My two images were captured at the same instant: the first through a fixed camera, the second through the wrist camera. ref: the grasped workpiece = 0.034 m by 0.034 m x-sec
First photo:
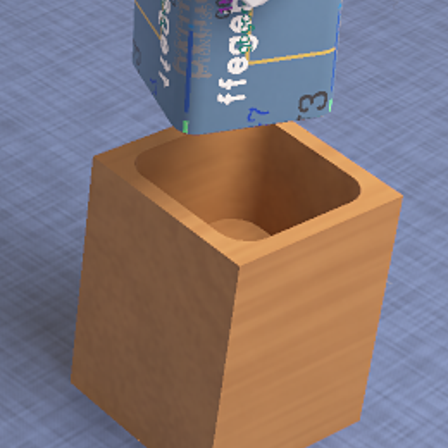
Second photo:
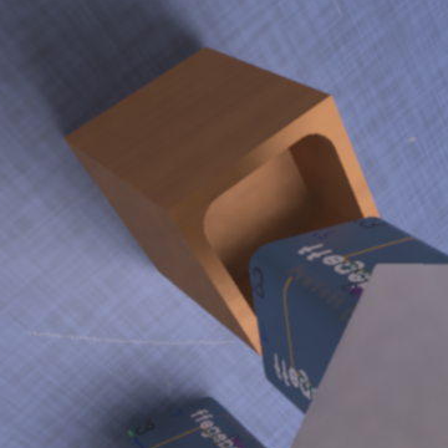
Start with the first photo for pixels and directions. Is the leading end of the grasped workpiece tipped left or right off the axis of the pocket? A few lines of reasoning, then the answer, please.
Leading end at (230, 84)
10 mm back along its center line: (233, 42)
If it were straight, that would be at (236, 42)
The difference has a component of 2.9 px left
At about 4.96 px/mm, that's 2.9 / 4.96 = 0.6 mm
Its tail end leans asin(0.6 / 10) = 3° that way, so its leading end points right
=> Right
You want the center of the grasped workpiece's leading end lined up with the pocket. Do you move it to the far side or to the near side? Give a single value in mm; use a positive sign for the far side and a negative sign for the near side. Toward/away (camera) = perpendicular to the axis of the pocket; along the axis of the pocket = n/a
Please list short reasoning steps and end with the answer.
The first photo: leading end at (230, 84), pocket at (247, 175)
The second photo: leading end at (325, 301), pocket at (294, 233)
Let g be the gap along the axis, d the offset away from the first photo's camera, and s the offset to the right in the first photo
s ≈ -6.2 mm
In the first photo it looks 18.0 mm out along the axis: 0.84 g + 0.55 d = 18.0
In the second photo it looks 9.3 mm across the axis (down is positive): -0.96 d - 0.28 s = 9.3
Solving: g = 26.6 mm, d = -7.9 mm
=> 7.9
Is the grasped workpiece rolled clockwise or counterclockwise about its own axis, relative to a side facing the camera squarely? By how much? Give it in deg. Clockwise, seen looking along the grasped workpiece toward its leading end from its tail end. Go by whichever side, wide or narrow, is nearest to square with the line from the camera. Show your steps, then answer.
Across its leading end, its midline runs from (153, 95) to (305, 73)
Square to the camera, that would run from (149, 79) to (311, 89)
So it's rolled about 22° counterclockwise
=> 22 degrees counterclockwise
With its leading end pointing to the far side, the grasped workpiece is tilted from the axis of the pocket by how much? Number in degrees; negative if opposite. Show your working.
Leading end at (230, 84)
10 mm back along its center line: (233, 42)
If it were straight, that would be at (236, 42)
The difference has a component of 0.0 px to the far side
At about 2.48 px/mm, that's 0.0 / 2.48 = 0.0 mm
Its tail end leans asin(0.0 / 10) = 0° that way
=> 0
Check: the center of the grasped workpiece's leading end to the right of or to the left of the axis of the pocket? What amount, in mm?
6.2 mm left
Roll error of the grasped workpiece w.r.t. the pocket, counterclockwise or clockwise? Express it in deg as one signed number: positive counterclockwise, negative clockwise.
-22
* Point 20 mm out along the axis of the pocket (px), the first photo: (259, 96)
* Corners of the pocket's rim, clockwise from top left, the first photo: (120, 159), (253, 109), (375, 192), (241, 249)
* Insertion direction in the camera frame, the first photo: [-0.08, 0.83, 0.56]
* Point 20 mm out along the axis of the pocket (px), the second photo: (340, 261)
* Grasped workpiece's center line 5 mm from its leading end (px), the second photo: (337, 309)
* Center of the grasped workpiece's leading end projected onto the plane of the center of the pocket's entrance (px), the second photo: (264, 260)
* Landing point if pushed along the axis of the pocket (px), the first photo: (215, 191)
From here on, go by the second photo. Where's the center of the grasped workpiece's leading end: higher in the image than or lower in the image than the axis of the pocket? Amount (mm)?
9.4 mm lower
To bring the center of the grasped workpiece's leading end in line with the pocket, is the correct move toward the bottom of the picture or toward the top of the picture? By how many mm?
9.4 mm up
